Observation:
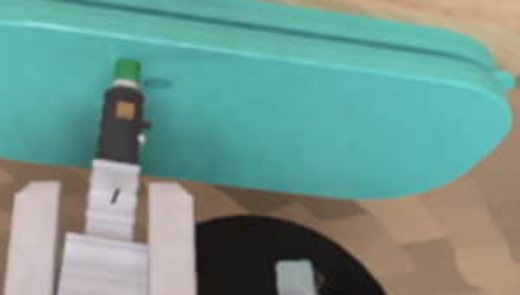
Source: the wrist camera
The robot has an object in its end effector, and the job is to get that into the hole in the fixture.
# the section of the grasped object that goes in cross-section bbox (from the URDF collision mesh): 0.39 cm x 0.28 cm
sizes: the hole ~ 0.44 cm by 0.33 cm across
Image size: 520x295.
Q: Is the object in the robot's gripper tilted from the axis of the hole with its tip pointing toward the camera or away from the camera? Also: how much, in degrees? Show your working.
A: If it were straight, the object would be seen about 58° from end-on
It's seen about 58° from end-on
Its back end leans 58 - 58 = 0°
Answer: 0 degrees

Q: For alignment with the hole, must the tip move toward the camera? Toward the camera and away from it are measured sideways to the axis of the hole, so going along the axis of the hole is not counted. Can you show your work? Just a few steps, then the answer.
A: Tip at (128, 63), hole at (157, 83)
Gap along the axis ≈ 0.5 mm
Pushed straight in, it lands at (128, 60)
Its miss has a component of 21.7 px toward the camera
Scale that way ≈ 3.37 px/mm
Offset = 21.7 / 3.37 = 6.4 mm
Answer: No

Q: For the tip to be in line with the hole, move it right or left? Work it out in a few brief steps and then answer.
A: Tip at (128, 63), hole at (157, 83)
Gap along the axis ≈ 0.5 mm
Pushed straight in, it lands at (128, 60)
Its miss has a component of 30.3 px left
Scale that way ≈ 6.41 px/mm
Offset = 30.3 / 6.41 = 4.7 mm
Answer: Right

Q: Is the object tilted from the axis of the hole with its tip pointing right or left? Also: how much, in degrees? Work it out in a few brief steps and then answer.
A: Tip at (128, 63)
30 mm back along its center line: (105, 261)
If it were straight, that would be at (116, 263)
The difference has a component of 11.9 px left
At about 7.79 px/mm, that's 11.9 / 7.79 = 1.5 mm
Its back end leans asin(1.5 / 30) = 3° that way, so its tip points right
Answer: 3 degrees right

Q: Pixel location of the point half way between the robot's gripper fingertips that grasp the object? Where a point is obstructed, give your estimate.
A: (105, 189)

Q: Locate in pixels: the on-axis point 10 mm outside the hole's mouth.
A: (156, 141)

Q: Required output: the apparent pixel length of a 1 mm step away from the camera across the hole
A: 3.2

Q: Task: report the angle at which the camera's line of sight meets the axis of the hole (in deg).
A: 59
